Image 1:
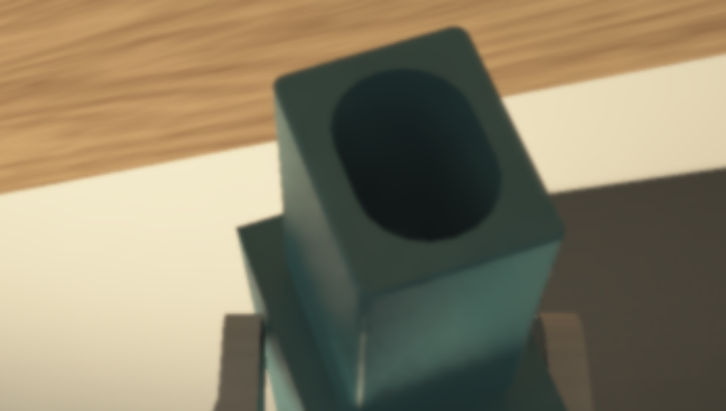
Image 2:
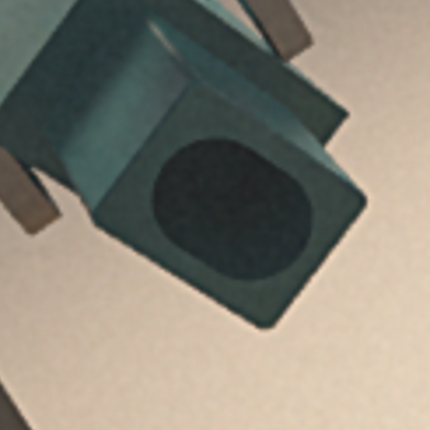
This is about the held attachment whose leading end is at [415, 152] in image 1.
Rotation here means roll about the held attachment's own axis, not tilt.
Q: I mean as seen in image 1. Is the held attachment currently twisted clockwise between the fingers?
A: No

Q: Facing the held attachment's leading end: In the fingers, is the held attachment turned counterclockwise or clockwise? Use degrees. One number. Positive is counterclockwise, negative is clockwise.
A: 20

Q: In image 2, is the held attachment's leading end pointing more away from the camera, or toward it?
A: Toward

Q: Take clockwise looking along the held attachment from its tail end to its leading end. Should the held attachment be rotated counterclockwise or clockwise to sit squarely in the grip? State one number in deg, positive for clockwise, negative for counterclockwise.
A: -20

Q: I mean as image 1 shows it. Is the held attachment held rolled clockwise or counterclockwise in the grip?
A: Counterclockwise
